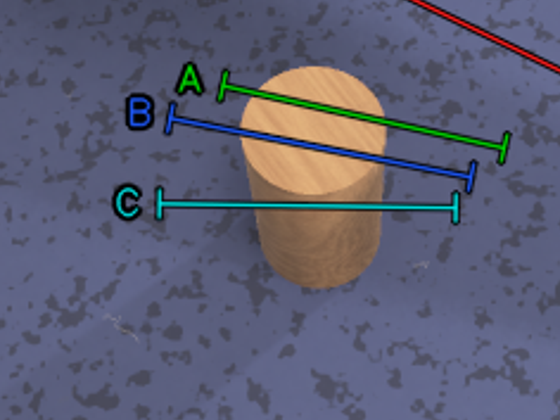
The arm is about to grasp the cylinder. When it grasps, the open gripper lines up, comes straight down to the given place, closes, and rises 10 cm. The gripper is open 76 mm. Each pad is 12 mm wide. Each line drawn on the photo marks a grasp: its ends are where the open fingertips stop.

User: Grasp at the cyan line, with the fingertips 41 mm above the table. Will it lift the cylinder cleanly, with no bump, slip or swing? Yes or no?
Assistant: Yes
